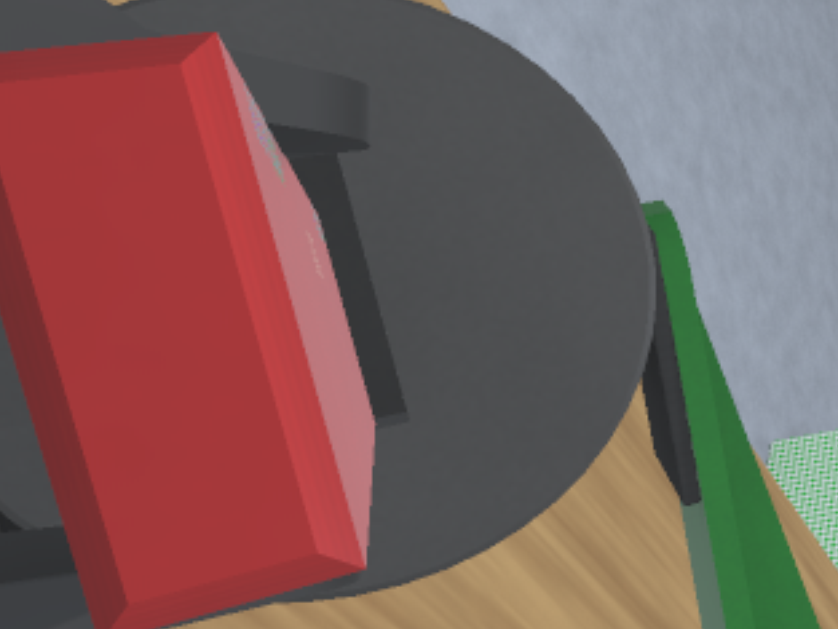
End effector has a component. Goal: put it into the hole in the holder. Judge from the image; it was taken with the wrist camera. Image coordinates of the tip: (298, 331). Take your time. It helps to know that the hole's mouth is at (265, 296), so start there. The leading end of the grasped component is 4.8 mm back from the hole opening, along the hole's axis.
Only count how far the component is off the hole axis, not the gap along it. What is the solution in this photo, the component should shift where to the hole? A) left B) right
A
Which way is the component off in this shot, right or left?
It's off to the right.
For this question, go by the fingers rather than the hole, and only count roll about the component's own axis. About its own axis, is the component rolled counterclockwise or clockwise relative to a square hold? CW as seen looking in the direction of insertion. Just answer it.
Counterclockwise
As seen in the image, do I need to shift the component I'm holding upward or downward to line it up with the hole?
upward
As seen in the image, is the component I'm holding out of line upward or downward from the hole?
downward
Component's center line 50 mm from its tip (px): (244, 331)
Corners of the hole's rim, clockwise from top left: (106, 159), (330, 129), (410, 421), (196, 471)
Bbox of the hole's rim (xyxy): [106, 129, 410, 471]
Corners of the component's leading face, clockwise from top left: (236, 244), (307, 232), (357, 415), (289, 431)
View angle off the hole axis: 3 deg
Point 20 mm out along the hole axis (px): (244, 290)
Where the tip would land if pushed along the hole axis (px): (301, 331)
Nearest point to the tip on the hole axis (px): (261, 295)
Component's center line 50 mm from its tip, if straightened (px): (244, 331)
